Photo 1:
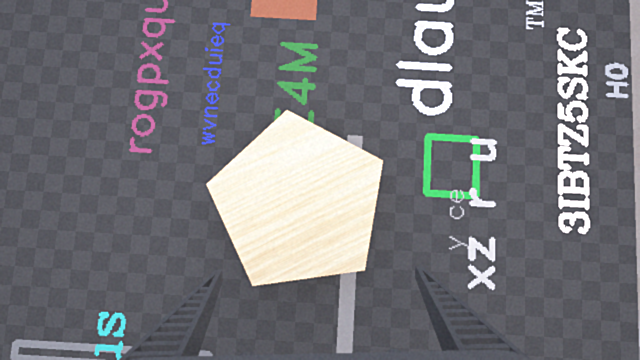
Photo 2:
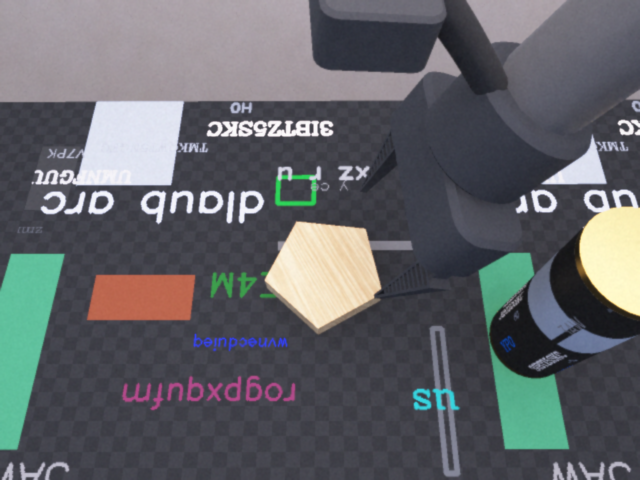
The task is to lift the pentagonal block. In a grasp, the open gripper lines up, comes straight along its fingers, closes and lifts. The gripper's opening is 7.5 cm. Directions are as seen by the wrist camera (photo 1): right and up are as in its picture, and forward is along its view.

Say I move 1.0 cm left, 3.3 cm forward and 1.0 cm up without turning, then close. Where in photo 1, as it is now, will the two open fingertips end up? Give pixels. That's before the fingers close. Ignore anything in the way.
[216, 237] and [377, 234]

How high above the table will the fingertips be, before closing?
0.6 cm

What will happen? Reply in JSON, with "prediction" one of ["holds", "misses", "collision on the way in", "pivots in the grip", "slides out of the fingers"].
{"prediction": "holds"}
